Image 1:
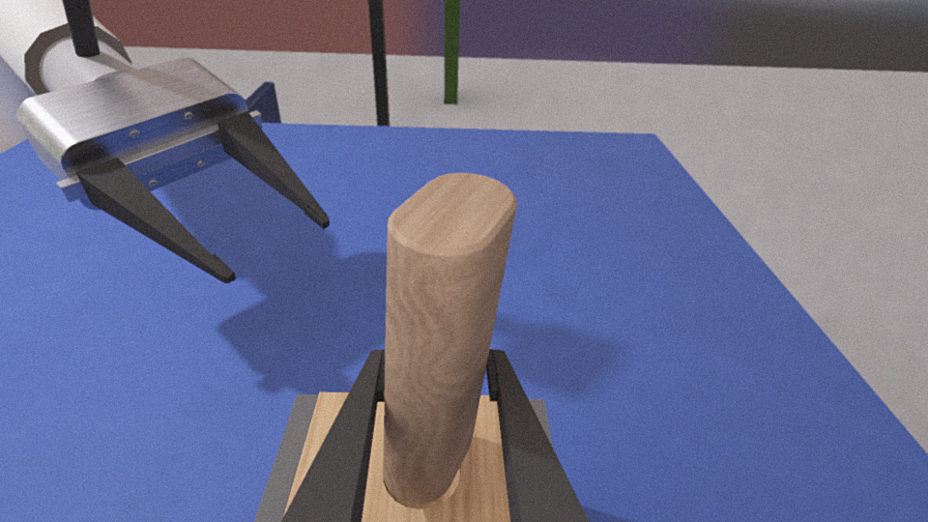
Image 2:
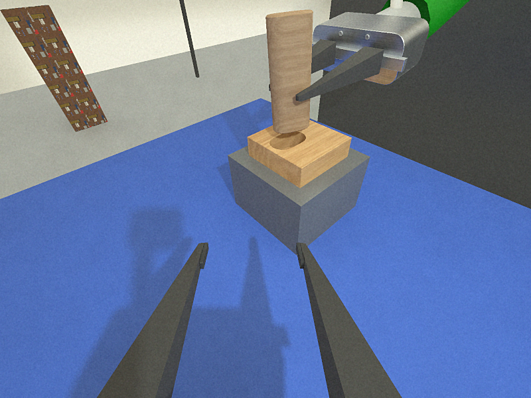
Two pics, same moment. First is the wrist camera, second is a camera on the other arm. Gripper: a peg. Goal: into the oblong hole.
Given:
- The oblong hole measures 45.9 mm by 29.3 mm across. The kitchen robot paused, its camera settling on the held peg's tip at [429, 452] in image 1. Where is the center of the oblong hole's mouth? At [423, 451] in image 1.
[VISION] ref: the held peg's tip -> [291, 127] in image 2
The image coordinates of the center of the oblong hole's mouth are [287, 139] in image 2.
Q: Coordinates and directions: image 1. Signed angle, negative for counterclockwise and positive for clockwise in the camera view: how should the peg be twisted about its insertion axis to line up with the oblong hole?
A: -24.1°

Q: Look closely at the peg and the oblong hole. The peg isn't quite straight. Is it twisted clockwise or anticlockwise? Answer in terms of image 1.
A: clockwise

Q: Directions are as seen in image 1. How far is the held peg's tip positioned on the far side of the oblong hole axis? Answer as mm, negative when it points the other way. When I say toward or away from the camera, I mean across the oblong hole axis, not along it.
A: -8

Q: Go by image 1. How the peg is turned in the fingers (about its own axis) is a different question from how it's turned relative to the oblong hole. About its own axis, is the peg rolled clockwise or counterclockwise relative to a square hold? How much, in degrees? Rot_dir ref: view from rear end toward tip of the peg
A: clockwise, 25.9°
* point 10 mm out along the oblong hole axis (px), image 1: [422, 436]
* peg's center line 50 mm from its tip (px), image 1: [439, 358]
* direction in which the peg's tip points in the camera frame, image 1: [-0.10, 0.81, 0.58]
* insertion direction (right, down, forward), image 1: [-0.03, 0.81, 0.59]
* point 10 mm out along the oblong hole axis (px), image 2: [288, 131]
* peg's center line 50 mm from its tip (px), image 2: [290, 80]
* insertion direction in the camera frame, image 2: [0.04, 0.72, 0.69]
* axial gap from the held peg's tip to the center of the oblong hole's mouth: 11 mm
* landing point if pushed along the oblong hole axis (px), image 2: [290, 136]
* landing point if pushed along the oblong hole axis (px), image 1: [429, 470]

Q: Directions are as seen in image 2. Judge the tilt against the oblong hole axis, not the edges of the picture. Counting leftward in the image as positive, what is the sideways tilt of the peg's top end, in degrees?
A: 3.0°
